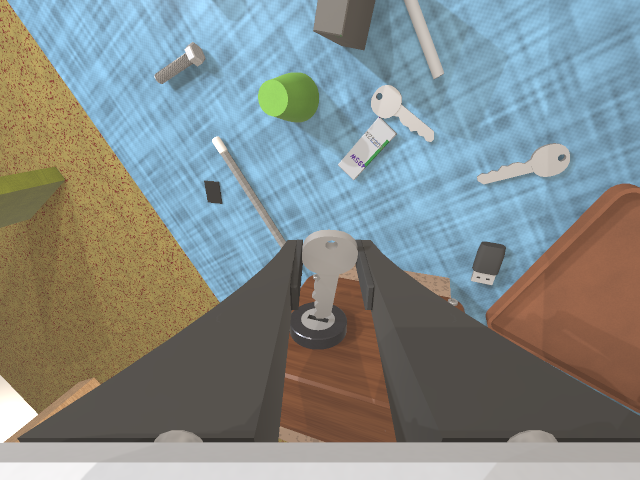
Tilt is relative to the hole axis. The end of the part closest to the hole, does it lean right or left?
It leans left.
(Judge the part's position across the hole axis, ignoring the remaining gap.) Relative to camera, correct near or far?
Far
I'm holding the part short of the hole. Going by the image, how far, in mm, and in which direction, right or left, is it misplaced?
0.7 mm, right
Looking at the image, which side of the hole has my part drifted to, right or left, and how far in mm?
Right, 0.7 mm
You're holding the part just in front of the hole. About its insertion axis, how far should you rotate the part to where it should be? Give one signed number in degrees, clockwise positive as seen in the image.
+19°
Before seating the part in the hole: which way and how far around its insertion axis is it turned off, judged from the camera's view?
counterclockwise 19°
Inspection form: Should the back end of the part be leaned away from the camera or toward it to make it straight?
The back end should be leaned 19° away from the camera.
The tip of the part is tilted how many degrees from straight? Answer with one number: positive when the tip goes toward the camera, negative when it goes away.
-19°
